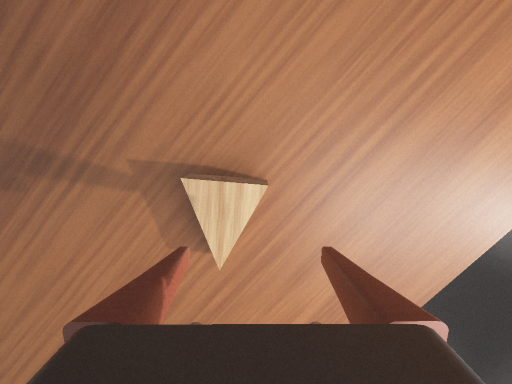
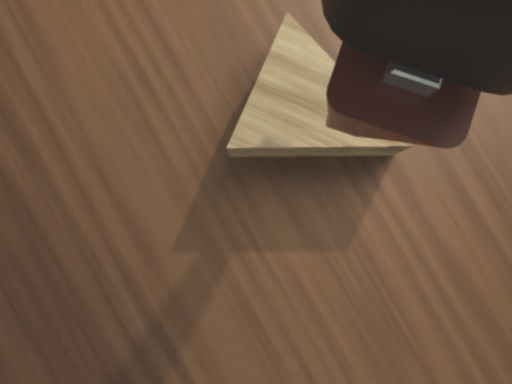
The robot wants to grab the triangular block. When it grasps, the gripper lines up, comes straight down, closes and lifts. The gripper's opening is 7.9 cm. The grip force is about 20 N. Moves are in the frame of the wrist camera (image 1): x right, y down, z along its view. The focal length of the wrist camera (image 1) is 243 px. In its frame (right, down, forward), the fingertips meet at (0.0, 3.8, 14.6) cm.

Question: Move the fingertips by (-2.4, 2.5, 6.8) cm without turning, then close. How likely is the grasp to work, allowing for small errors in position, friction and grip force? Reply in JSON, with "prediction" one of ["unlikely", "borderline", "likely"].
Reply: {"prediction": "borderline"}
